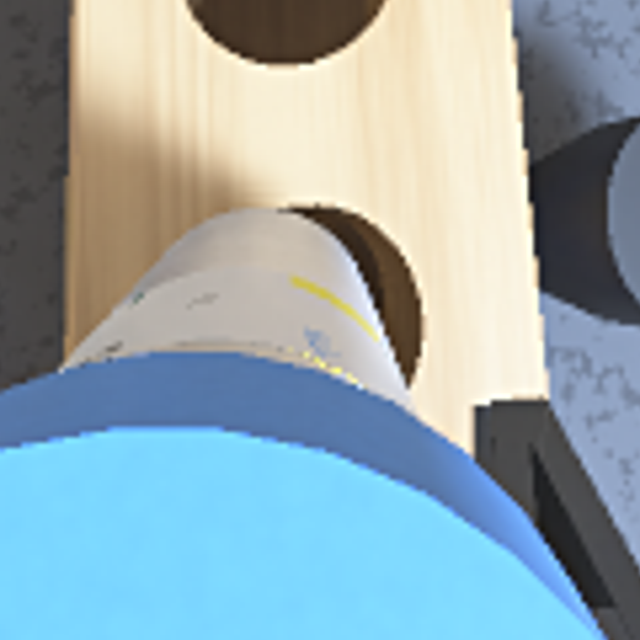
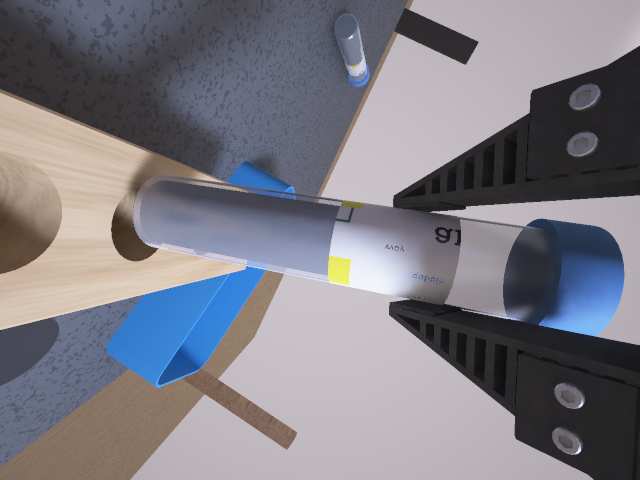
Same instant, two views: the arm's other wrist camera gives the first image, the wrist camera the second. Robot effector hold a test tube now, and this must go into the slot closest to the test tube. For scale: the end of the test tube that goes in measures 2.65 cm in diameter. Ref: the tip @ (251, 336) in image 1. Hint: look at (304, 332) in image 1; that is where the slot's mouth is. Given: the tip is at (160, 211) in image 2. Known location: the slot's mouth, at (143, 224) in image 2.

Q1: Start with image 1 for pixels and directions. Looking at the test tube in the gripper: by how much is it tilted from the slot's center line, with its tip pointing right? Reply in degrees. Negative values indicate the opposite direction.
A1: 1
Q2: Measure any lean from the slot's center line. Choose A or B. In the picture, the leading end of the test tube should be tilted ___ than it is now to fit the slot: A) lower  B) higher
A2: A
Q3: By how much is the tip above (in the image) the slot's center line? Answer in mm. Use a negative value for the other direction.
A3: 0
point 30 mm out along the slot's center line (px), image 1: (312, 356)
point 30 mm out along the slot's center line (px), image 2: (219, 240)
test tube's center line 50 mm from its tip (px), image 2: (290, 233)
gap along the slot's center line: 5 mm
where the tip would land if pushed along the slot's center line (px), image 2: (147, 208)
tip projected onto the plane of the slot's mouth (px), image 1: (251, 332)
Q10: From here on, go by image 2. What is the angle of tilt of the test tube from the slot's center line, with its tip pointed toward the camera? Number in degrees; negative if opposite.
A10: -4
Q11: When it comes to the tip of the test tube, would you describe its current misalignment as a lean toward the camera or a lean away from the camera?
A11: Away
